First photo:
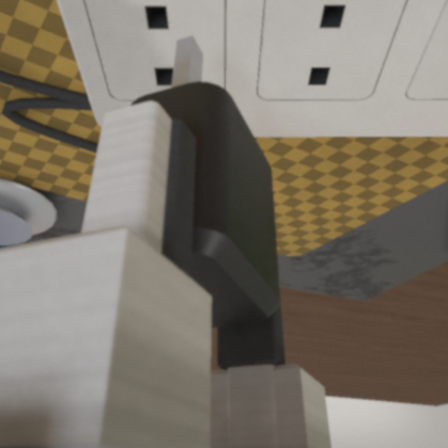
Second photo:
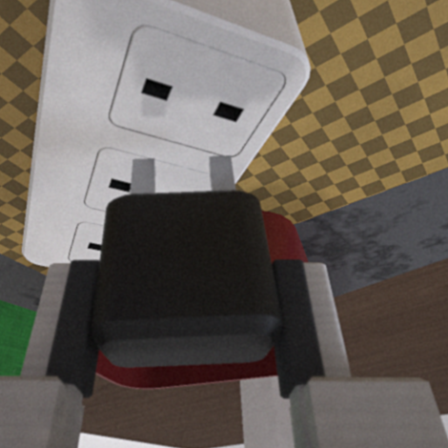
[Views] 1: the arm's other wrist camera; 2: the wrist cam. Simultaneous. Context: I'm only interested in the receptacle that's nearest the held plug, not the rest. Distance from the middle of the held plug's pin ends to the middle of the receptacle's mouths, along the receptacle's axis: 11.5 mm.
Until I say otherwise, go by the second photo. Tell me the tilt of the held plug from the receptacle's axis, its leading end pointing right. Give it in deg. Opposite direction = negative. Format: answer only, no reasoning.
-3
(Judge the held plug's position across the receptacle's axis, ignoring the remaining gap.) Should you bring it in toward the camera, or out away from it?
In toward the camera
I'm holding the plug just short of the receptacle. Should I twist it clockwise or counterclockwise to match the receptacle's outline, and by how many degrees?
Clockwise, 22 degrees.
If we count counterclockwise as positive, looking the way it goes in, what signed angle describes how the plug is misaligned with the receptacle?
22°
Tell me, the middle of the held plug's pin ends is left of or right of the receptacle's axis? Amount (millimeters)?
3.0 mm left
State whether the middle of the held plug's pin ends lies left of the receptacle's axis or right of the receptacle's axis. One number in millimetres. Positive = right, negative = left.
-3.0
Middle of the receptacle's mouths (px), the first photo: (161,49)
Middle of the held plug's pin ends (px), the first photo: (208,76)
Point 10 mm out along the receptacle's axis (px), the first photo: (158,76)
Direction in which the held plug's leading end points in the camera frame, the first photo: [0.02, -0.74, 0.67]
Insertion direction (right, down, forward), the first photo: [0.01, -0.77, 0.64]
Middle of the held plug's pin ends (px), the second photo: (182,160)
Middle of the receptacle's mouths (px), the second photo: (193,101)
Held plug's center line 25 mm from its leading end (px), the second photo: (184,231)
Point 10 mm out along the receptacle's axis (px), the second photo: (193,124)
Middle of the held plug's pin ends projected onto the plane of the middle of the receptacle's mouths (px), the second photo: (182,134)
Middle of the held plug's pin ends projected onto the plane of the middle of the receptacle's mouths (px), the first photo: (209,45)
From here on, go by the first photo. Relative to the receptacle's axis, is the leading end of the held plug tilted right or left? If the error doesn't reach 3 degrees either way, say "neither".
neither
